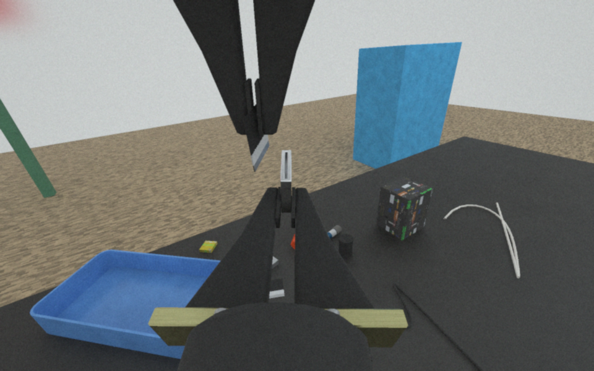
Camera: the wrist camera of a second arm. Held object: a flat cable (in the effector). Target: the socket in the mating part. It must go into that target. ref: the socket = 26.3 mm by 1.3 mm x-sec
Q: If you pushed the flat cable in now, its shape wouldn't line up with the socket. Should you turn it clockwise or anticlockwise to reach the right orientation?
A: Turn it anticlockwise.
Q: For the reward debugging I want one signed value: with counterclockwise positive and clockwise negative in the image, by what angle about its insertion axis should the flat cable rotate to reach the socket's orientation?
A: 12.8°
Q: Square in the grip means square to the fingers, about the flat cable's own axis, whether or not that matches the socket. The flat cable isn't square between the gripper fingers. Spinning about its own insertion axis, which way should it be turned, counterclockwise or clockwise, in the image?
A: counterclockwise
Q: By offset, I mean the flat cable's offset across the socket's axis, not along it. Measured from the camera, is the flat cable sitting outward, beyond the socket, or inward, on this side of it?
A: Outward
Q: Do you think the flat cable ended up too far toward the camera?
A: No
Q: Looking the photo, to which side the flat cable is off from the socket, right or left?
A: Left
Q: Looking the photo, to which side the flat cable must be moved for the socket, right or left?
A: Right
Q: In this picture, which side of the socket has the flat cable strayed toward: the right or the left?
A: It has strayed toward the left.
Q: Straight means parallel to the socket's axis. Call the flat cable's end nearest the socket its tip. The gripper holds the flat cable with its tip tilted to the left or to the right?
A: The tip is tilted to the right.
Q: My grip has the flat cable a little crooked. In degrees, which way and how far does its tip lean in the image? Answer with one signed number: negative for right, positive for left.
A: -3.8°
